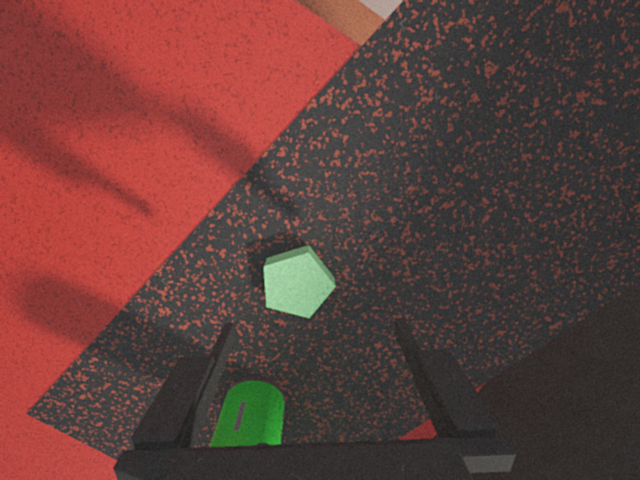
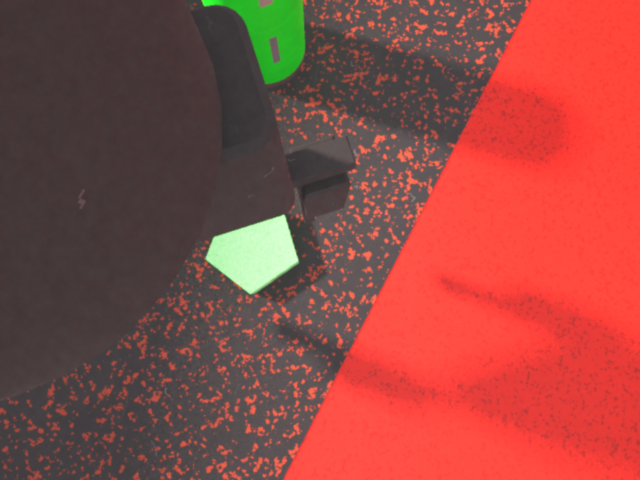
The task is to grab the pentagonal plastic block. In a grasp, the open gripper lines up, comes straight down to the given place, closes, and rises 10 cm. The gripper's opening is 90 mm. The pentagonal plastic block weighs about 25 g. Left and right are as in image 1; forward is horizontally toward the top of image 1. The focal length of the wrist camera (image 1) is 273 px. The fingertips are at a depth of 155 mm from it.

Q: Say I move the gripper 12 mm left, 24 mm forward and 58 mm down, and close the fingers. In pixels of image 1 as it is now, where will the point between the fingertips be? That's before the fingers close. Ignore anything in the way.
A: (297, 249)

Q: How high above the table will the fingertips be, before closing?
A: 3 mm

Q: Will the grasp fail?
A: Yes.

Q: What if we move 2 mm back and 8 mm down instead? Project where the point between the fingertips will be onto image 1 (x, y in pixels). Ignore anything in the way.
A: (315, 320)

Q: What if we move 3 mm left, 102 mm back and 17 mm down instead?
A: (311, 425)

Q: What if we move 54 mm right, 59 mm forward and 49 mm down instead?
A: (394, 205)

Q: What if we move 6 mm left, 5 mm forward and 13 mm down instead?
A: (305, 306)
